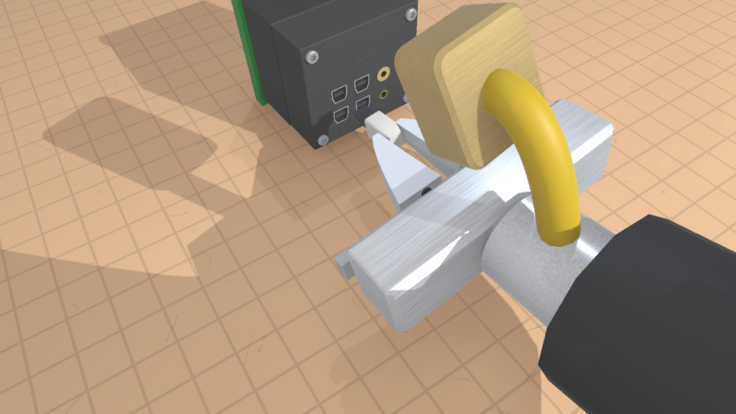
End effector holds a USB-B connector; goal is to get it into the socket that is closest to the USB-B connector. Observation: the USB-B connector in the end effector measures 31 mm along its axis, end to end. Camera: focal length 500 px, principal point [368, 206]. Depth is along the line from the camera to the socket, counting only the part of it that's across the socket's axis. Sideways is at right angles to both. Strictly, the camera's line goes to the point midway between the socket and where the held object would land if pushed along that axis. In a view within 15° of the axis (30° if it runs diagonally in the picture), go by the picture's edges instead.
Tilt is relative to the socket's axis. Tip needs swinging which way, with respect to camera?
Toward the camera.
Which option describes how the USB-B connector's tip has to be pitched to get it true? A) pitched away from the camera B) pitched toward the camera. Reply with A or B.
B
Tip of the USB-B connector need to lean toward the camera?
Yes
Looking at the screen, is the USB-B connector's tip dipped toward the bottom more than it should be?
Yes
